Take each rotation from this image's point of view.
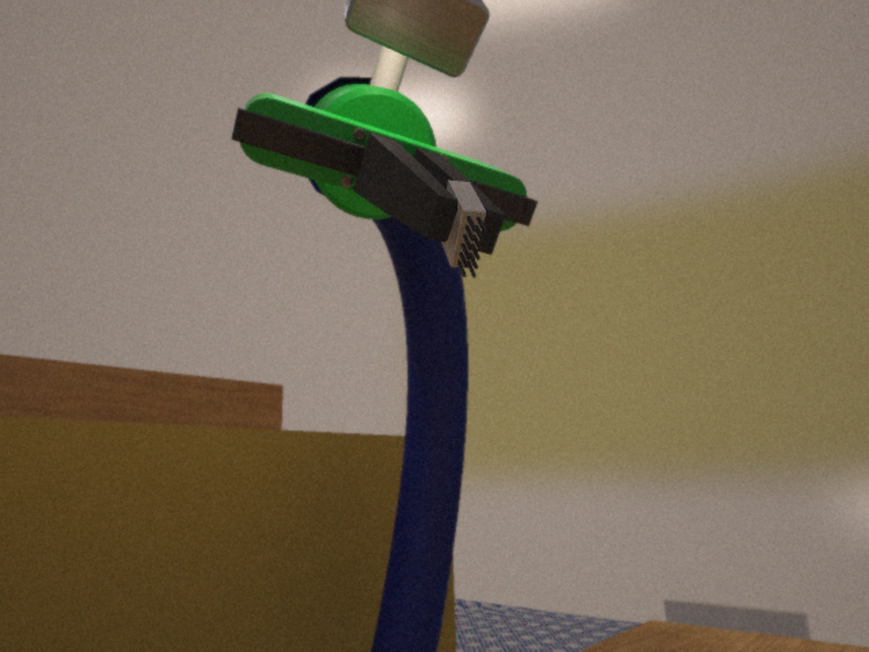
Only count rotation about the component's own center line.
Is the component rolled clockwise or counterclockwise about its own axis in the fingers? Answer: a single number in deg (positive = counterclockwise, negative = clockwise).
12
